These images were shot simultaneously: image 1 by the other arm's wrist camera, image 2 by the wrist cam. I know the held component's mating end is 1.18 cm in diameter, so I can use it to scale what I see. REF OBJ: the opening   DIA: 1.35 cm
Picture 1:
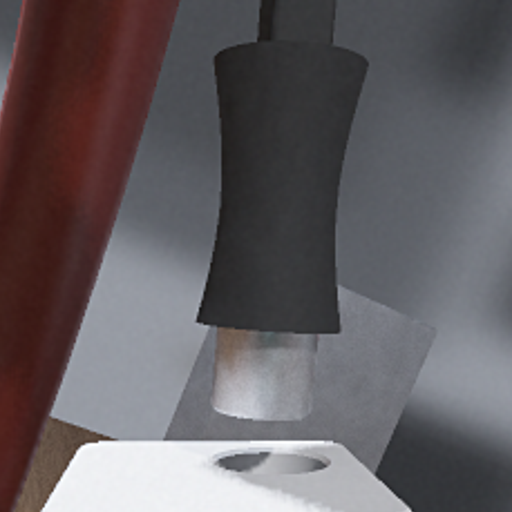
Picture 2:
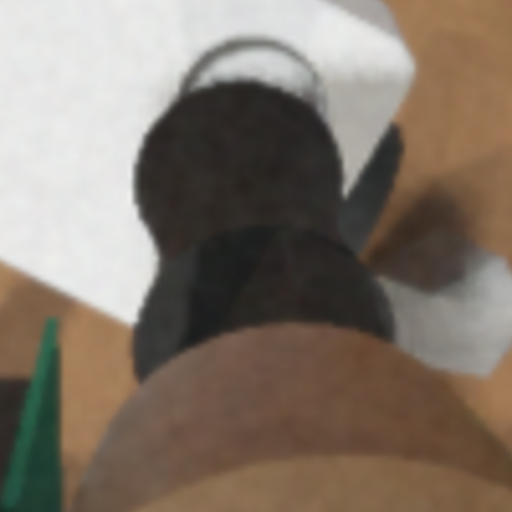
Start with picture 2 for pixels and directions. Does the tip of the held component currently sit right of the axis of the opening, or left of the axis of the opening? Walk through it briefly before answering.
Tip at (231, 138), opening at (251, 113)
Gap along the axis ≈ 6.3 mm
Pushed straight in, it lands at (231, 118)
Its miss has a component of 20.7 px left
Scale that way ≈ 11.41 px/mm
Offset = 20.7 / 11.41 = 1.8 mm
So: Left
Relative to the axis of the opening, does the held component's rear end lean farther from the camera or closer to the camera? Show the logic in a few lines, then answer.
Tip at (231, 138)
50 mm back along its center line: (278, 437)
If it were straight, that would be at (237, 395)
The difference has a component of 44.8 px farther from the camera
At about 16.09 px/mm, that's 44.8 / 16.09 = 2.8 mm
Its rear end leans asin(2.8 / 50) = 3° that way, so its tip points closer to the camera
So: Farther
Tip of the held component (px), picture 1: (260, 410)
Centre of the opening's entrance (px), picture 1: (270, 459)
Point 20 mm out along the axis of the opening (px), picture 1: (272, 294)
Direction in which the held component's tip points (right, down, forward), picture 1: [-0.06, 0.98, 0.18]
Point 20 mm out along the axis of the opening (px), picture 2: (256, 185)
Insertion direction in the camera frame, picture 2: [0.01, -0.30, 0.95]
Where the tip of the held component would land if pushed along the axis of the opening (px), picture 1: (259, 462)
